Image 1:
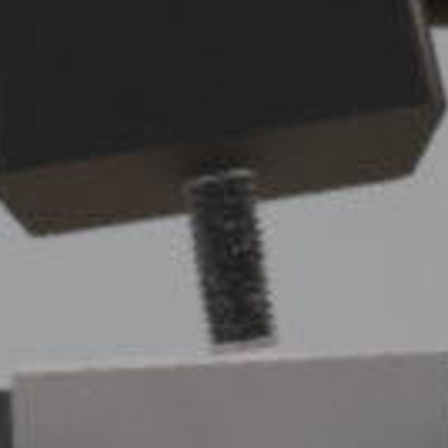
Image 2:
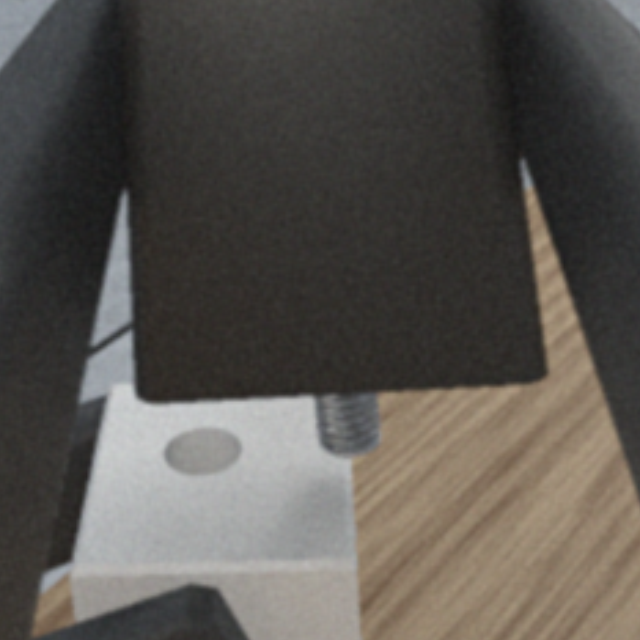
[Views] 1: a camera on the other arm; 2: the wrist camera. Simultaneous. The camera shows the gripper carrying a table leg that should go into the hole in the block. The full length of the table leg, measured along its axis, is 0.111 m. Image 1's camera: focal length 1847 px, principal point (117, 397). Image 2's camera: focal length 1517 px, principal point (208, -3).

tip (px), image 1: (243, 348)
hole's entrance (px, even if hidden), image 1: (202, 368)
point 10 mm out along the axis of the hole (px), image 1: (195, 229)
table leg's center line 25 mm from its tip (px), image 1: (195, 38)
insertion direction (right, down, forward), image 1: [0.04, 1.00, -0.08]
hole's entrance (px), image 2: (203, 450)
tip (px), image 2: (349, 442)
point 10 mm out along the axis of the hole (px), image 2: (194, 360)
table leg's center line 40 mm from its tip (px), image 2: (313, 23)
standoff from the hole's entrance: 2.7 mm
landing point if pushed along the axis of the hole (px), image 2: (351, 466)
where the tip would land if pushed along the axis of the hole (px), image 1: (245, 382)
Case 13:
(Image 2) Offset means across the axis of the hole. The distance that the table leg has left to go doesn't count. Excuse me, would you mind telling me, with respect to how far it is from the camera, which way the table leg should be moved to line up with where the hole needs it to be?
Farther from the camera
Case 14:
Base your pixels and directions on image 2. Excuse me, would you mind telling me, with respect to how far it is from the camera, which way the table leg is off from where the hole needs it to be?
Too near the camera
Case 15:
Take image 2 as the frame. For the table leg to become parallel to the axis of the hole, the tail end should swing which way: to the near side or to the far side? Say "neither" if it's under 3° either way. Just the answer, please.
near side
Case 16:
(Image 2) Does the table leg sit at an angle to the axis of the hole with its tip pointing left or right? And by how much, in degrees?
right, 1°
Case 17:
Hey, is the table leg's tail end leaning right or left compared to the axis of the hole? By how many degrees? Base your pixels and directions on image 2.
left, 1°
